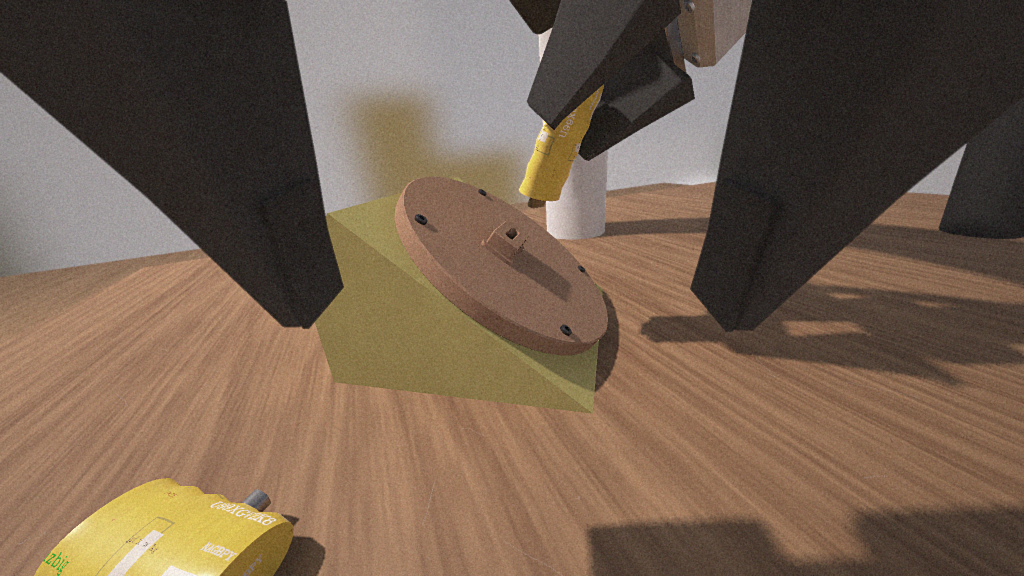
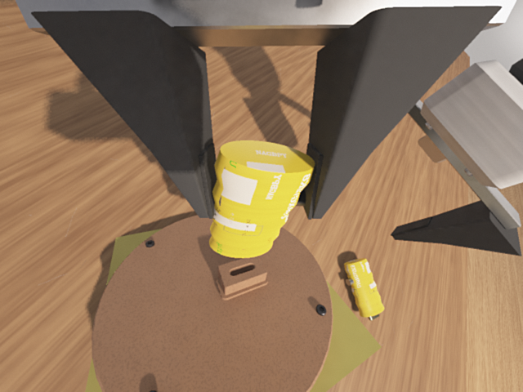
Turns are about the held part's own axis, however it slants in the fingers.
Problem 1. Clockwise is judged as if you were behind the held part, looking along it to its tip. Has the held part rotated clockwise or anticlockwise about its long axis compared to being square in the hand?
anticlockwise
